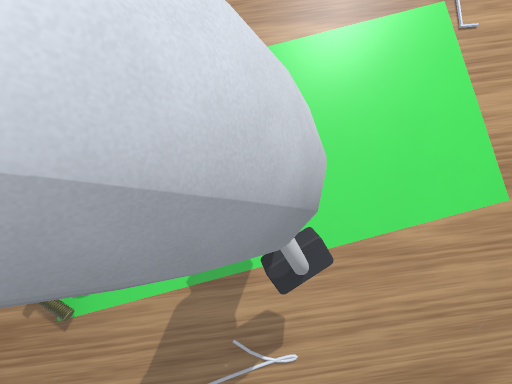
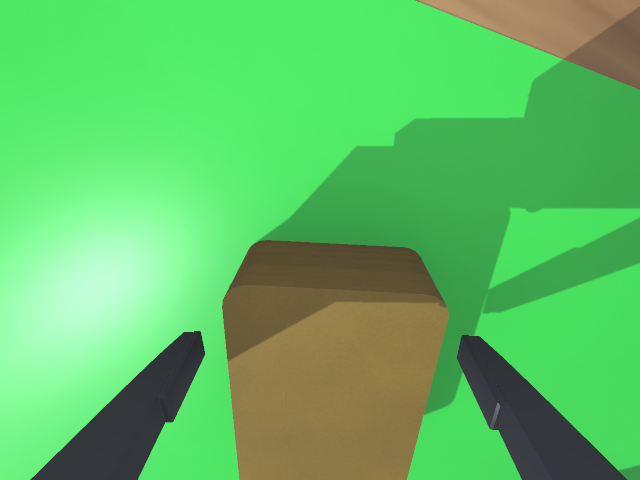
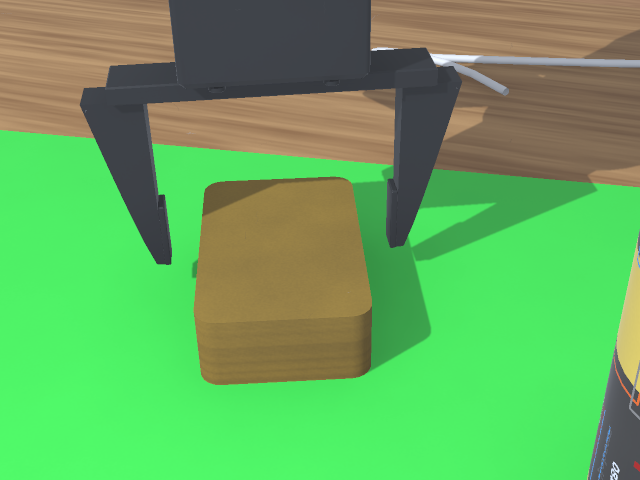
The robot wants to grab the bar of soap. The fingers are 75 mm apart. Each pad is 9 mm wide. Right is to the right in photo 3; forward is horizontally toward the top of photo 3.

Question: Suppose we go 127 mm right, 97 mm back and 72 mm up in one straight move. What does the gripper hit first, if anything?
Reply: The bar of soap
